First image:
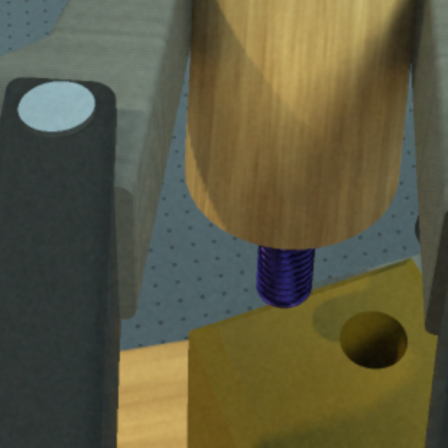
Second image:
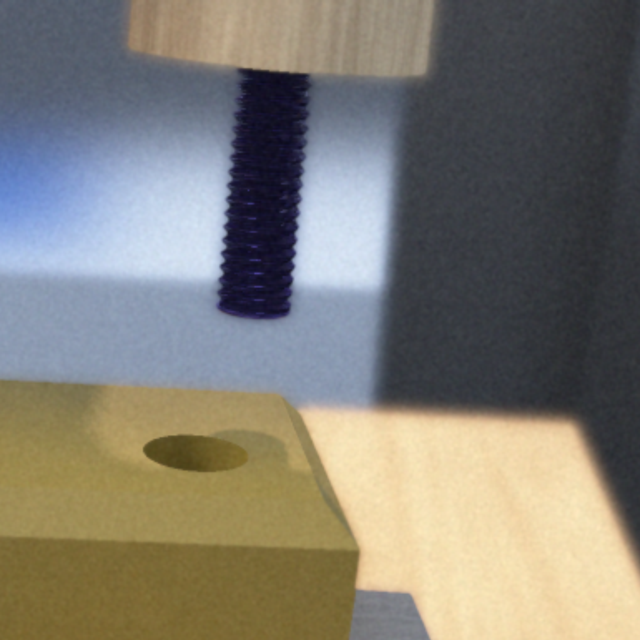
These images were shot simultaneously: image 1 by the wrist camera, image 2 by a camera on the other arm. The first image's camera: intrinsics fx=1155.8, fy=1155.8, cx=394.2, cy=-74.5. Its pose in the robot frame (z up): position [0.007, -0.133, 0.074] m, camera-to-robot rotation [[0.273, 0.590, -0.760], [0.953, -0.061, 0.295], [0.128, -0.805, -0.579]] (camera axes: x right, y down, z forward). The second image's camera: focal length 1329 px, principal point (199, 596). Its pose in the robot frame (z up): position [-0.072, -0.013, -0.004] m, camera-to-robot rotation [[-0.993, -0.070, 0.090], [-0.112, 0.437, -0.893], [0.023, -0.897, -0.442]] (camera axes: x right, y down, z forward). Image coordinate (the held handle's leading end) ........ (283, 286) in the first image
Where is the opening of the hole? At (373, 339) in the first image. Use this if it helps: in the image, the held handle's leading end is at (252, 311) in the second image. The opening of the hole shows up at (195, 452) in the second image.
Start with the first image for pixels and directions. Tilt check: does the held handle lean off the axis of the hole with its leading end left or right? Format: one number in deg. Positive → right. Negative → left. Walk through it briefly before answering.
Leading end at (283, 286)
30 mm back along its center line: (300, 66)
If it were straight, that would be at (301, 66)
The difference has a component of 1.1 px left
At about 11.06 px/mm, that's 1.1 / 11.06 = 0.1 mm
Its back end leans asin(0.1 / 30) = 0° that way
Final answer: 0

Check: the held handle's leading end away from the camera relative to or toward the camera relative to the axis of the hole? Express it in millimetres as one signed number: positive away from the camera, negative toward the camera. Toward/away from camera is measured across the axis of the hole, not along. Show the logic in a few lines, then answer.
The first image: leading end at (283, 286), hole at (373, 339)
The second image: leading end at (252, 311), hole at (195, 452)
Let g be the gap along the axis, d the offset away from the first image's camera, and s the offset to the right in the first image
s ≈ -10.2 mm
In the first image it looks 3.7 mm out along the axis: 0.61 g + 0.79 d + 0.05 s = 3.7
In the second image it looks 10.8 mm out along the axis: 0.94 g - 0.14 d - 0.31 s = 10.8
Solving: g = 8.0 mm, d = -0.8 mm
Final answer: -0.8

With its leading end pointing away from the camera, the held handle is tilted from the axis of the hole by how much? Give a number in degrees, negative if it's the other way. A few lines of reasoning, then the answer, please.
If it were straight, the held handle would be seen about 39° from end-on
It's seen about 39° from end-on
Its back end leans 39 - 39 = 0°
Final answer: 0
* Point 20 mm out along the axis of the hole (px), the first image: (392, 211)
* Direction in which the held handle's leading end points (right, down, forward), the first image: [-0.10, 0.83, 0.54]
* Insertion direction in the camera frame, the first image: [-0.11, 0.83, 0.54]
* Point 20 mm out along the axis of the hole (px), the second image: (219, 157)
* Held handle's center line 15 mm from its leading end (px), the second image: (273, 97)
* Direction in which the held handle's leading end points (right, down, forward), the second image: [-0.08, 0.90, 0.44]
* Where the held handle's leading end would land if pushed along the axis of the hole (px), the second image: (243, 413)
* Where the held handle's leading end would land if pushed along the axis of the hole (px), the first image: (280, 335)
